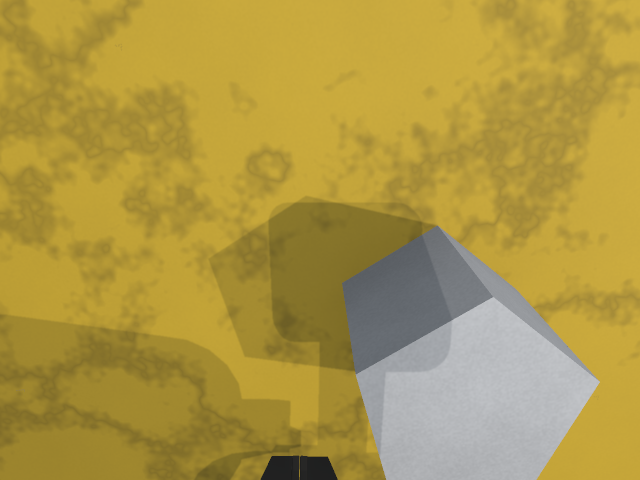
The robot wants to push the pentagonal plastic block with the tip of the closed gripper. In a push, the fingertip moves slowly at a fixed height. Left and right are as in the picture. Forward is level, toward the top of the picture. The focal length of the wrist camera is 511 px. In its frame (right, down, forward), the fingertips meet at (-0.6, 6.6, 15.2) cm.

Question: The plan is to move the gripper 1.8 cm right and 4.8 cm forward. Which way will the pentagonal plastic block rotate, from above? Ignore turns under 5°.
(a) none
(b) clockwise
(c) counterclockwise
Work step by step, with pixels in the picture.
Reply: The push goes from (299, 462) to (363, 316).
In the picture, it goes mostly up.
The center of mass is at (445, 353). Projected to the push's height, it's at (433, 327).
The push's line passes left of the center of mass.
Pushing up, left of the center of mass, turns it clockwise.
Answer: b
